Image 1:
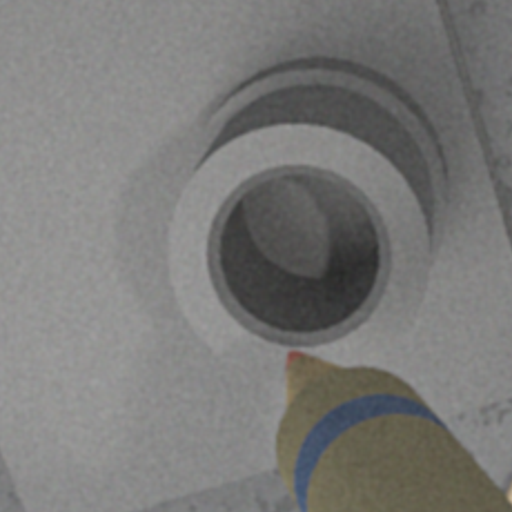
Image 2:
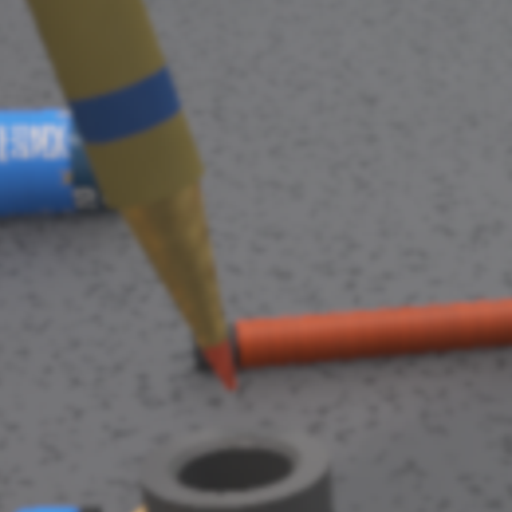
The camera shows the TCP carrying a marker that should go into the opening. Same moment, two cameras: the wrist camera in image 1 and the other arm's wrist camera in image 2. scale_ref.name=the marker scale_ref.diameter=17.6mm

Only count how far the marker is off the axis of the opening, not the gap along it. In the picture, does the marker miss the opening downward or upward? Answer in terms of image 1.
It misses downward in the picture.
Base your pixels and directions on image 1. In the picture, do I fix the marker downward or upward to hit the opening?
Fix it upward in the picture.
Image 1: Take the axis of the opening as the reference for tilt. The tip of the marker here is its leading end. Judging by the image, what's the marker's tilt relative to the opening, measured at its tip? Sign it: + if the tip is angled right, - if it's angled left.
-14°
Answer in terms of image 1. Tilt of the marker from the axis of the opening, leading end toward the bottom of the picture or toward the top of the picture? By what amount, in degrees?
1° down
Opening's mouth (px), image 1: (299,257)
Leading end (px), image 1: (293,356)
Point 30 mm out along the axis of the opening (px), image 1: (280,316)
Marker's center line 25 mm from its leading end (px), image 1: (331,410)
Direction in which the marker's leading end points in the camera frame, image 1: [-0.23, -0.36, 0.91]
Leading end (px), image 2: (232,389)
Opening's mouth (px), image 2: (234,463)
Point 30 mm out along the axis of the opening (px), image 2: (219,302)
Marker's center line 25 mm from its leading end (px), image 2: (184,262)
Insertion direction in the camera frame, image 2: [0.04, 0.90, 0.43]
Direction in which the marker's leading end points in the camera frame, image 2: [0.28, 0.85, 0.45]
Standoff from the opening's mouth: 1.0 cm
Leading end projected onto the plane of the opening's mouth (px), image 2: (236,439)
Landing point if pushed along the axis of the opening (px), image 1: (299,336)
